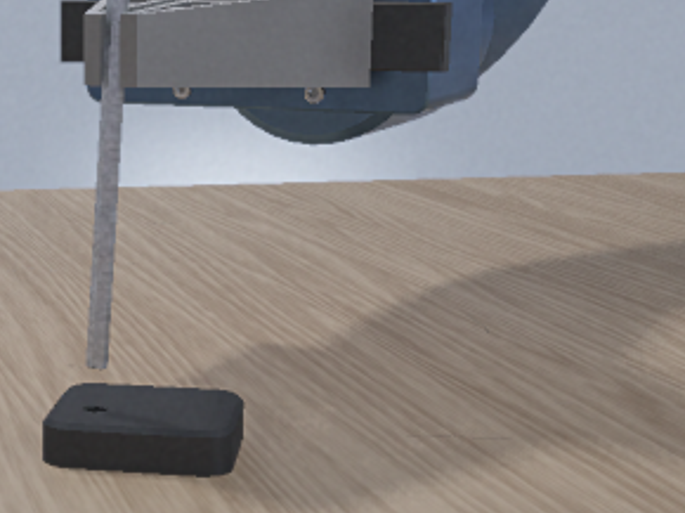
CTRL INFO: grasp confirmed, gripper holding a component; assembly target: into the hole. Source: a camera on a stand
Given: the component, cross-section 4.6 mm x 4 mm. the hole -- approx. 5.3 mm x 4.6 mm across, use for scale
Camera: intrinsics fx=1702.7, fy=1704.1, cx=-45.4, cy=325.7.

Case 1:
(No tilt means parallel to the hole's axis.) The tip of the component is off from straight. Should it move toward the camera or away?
away
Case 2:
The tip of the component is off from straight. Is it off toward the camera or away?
toward
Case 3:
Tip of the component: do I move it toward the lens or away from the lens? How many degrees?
Away from the lens, 3°
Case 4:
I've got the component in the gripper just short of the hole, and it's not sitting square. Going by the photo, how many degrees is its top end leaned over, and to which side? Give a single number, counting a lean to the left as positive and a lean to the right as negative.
-3°
